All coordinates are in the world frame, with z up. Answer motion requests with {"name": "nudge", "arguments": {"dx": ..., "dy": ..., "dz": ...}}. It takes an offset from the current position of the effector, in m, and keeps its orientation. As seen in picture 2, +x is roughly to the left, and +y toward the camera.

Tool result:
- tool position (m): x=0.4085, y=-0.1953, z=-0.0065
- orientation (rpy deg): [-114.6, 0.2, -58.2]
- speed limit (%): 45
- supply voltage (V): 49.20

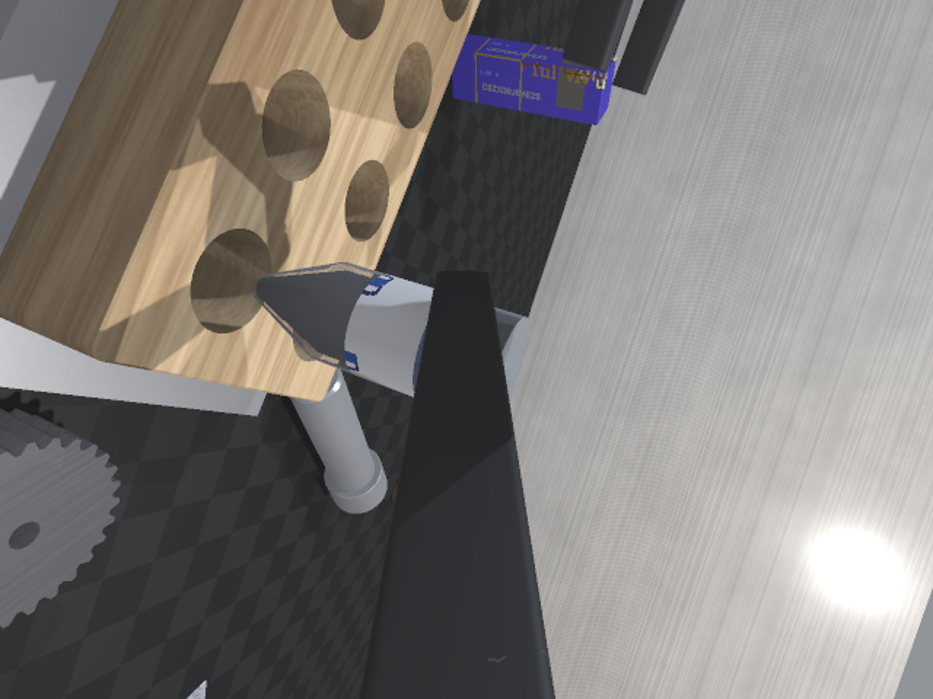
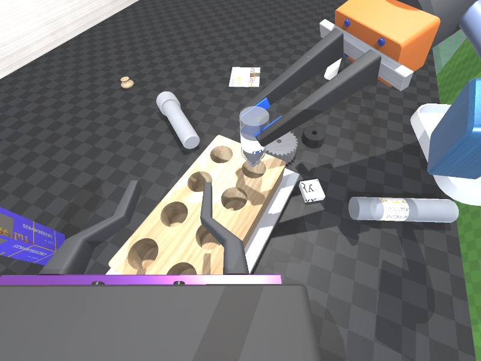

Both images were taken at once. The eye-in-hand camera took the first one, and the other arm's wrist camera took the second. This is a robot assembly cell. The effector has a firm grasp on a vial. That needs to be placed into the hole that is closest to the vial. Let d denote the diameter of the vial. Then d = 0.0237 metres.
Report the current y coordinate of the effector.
-0.1953
